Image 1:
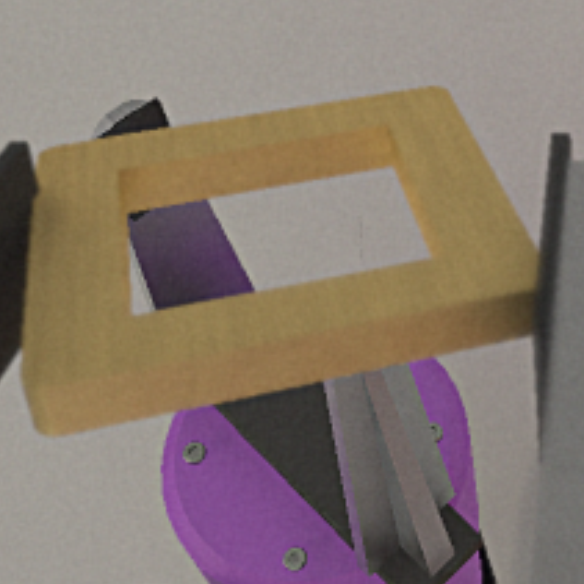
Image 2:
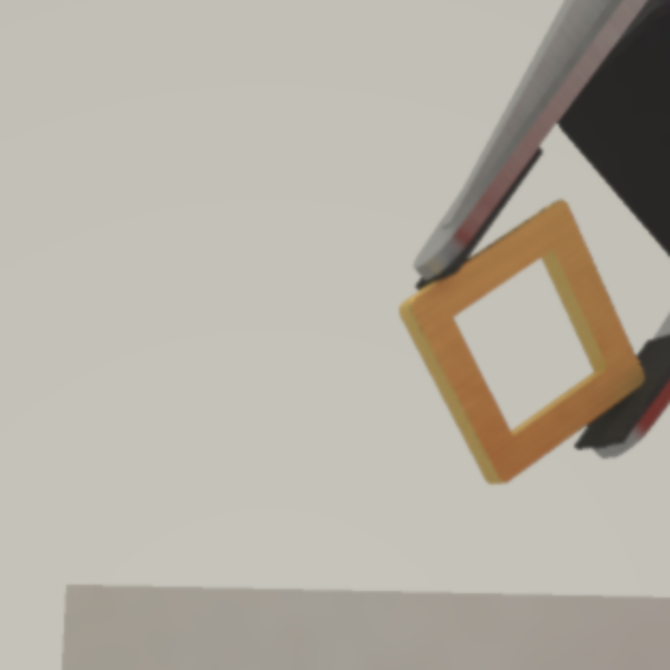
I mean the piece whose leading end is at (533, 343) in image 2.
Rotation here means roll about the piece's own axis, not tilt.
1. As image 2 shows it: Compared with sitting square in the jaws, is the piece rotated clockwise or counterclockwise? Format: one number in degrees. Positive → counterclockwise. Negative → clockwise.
-19
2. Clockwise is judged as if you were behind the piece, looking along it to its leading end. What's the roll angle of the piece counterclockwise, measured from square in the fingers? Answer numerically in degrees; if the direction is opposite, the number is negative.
19
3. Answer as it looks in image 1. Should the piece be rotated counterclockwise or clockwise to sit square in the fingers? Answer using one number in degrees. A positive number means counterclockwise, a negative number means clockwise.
-19
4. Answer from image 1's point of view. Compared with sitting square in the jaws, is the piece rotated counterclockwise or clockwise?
Counterclockwise
